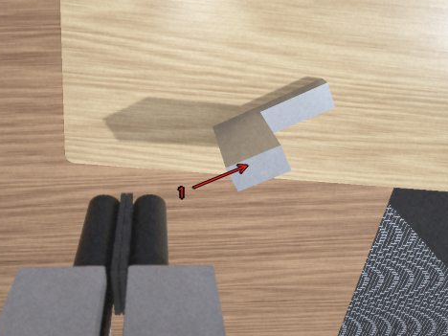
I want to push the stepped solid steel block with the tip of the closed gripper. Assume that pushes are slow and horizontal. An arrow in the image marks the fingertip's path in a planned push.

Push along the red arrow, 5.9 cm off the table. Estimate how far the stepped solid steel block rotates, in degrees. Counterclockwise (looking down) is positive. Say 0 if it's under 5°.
0
